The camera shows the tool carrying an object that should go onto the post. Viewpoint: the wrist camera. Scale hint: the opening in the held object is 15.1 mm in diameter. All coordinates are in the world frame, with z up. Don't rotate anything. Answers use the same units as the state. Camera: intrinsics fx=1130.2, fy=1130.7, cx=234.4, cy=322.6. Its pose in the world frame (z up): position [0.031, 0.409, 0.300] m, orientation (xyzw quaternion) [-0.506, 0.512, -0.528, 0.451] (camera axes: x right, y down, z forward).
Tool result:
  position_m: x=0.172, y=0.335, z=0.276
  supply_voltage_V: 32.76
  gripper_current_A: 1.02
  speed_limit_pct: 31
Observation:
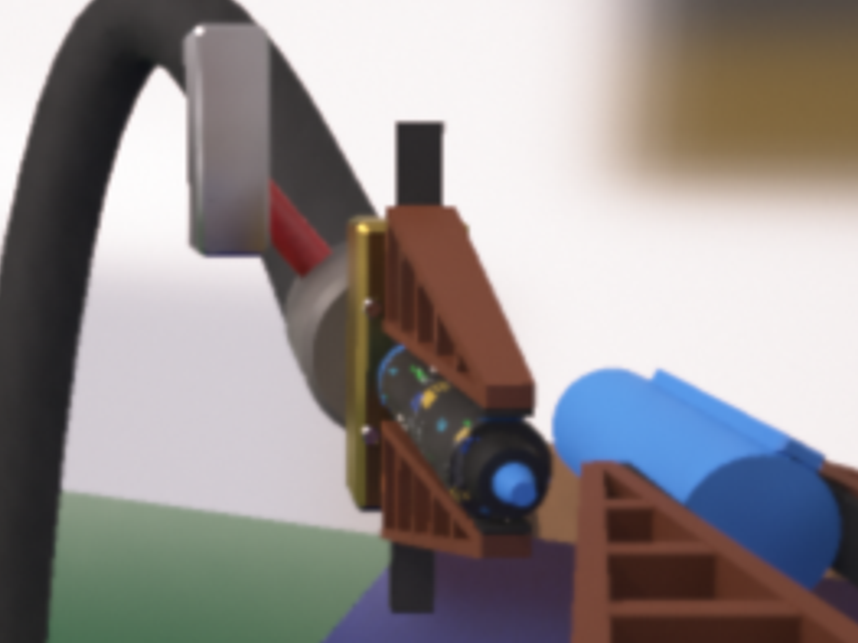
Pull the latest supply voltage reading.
32.76 V
